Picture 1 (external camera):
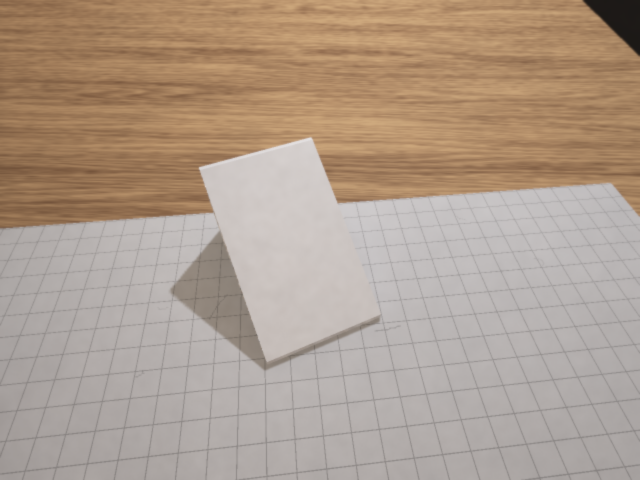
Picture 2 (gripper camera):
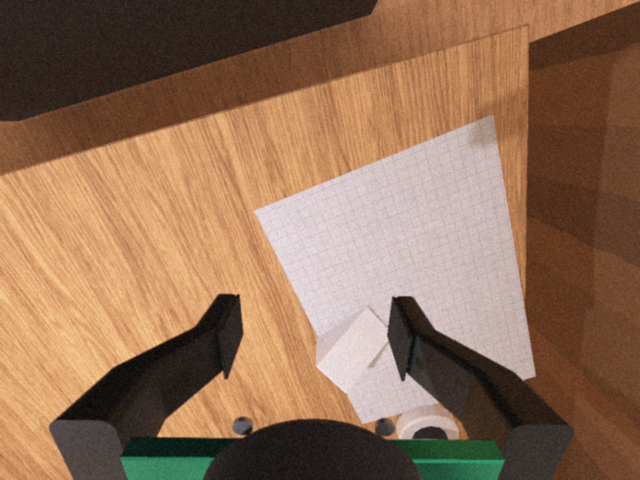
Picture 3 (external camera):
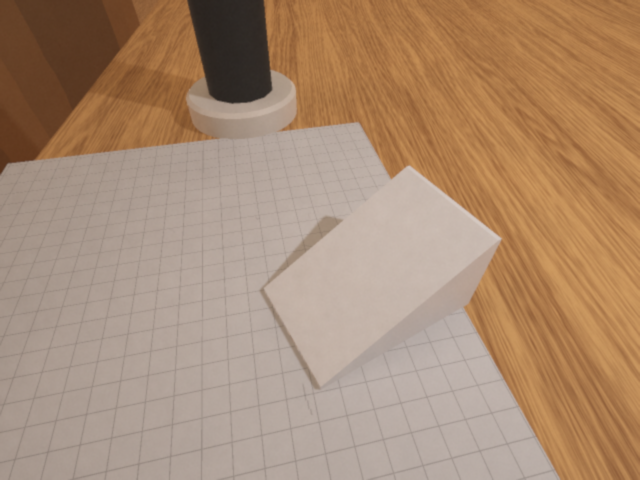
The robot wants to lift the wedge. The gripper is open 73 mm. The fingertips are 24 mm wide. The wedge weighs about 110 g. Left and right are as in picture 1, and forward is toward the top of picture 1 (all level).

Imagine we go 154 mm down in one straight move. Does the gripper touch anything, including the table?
No
